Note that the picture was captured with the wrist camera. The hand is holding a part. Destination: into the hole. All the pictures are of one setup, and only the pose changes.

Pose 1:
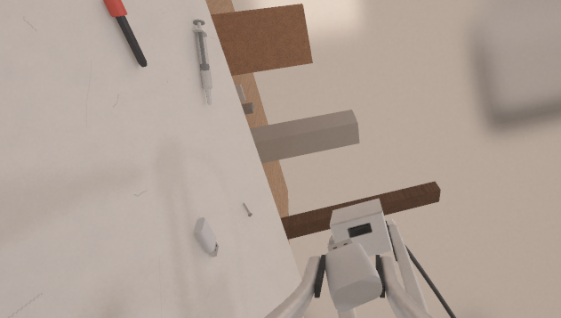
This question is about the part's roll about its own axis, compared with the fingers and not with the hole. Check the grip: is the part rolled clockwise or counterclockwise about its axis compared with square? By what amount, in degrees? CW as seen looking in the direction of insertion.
counterclockwise, 15 degrees

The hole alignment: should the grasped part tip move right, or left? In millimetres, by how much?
right, 10 mm

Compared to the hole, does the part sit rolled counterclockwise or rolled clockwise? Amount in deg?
0 degrees

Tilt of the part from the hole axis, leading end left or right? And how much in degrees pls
left, 11 degrees

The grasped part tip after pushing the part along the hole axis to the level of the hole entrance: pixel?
(341, 235)

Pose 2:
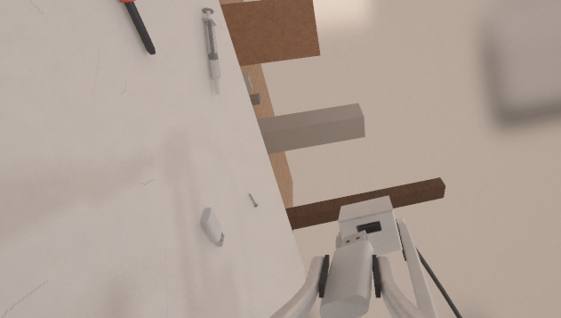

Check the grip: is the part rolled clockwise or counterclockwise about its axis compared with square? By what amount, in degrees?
counterclockwise, 22 degrees

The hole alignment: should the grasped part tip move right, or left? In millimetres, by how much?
right, 7 mm

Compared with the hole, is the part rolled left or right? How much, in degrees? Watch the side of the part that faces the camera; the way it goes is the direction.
left, 9 degrees

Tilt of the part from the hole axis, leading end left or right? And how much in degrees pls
right, 4 degrees

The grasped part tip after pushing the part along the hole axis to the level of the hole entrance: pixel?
(356, 230)
